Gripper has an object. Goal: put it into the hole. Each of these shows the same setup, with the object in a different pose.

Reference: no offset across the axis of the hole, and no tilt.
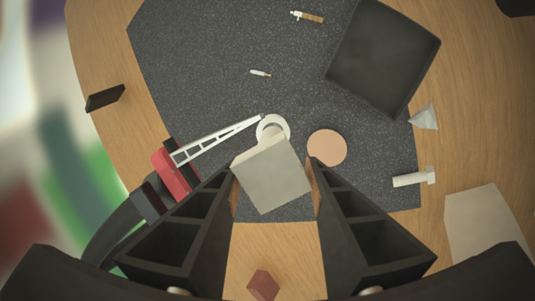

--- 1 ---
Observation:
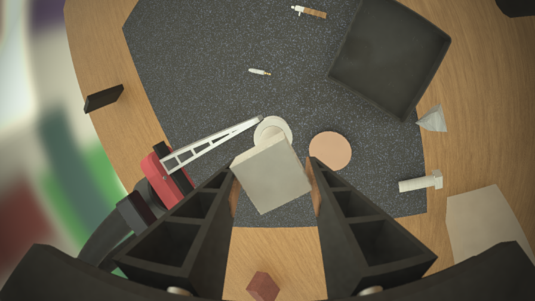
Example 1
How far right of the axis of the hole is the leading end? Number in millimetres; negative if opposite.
0.0

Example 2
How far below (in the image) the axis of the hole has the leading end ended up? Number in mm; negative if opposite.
0.0

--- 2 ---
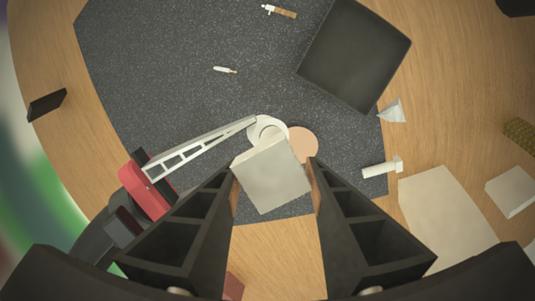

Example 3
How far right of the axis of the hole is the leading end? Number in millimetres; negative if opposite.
0.1

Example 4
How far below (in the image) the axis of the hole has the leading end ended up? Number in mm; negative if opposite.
0.1
